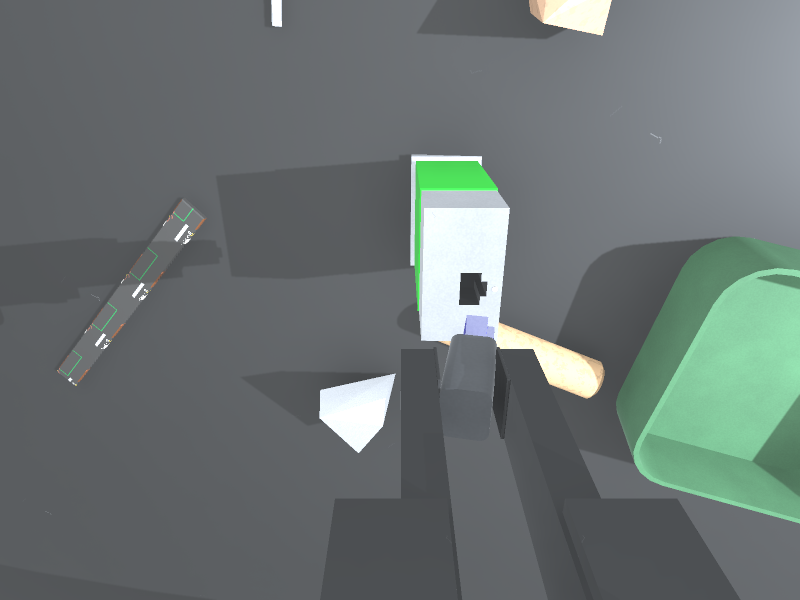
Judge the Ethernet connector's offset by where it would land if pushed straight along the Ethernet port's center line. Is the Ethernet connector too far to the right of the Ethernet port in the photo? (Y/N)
N
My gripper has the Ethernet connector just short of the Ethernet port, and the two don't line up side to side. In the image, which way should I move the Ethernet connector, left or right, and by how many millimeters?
Right, 1.9 mm
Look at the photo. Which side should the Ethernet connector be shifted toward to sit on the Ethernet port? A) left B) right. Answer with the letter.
B
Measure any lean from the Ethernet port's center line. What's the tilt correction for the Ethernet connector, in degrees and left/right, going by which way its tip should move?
11.4° left
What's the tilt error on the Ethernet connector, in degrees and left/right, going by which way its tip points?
11.4° right
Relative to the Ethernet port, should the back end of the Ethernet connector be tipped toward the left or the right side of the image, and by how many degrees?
Toward the right side, 11.4 degrees
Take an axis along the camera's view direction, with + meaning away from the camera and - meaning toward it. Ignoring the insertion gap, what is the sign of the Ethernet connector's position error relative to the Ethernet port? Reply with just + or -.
+
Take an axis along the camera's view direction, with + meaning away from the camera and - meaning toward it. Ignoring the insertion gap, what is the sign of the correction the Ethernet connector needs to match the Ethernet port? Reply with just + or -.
-
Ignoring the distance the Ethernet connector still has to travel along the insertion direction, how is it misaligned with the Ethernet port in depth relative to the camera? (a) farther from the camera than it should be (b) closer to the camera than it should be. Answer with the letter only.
a
